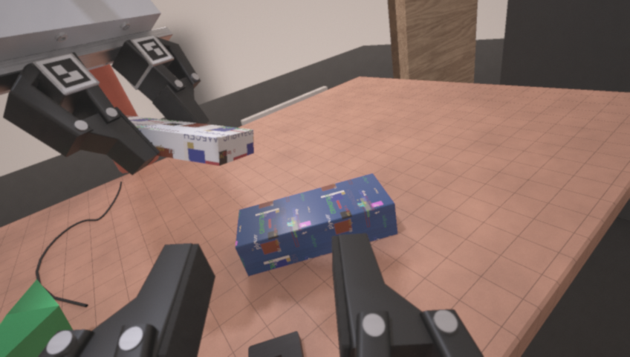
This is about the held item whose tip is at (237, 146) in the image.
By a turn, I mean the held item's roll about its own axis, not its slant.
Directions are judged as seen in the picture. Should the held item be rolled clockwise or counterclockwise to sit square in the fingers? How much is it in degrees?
Counterclockwise, 16°
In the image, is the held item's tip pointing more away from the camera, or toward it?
Toward
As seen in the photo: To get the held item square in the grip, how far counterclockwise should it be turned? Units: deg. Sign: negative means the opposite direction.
16
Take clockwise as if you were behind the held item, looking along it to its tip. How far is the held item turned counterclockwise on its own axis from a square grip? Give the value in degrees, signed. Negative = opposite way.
16
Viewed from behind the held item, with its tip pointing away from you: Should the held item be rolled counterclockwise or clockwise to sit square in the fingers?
Clockwise
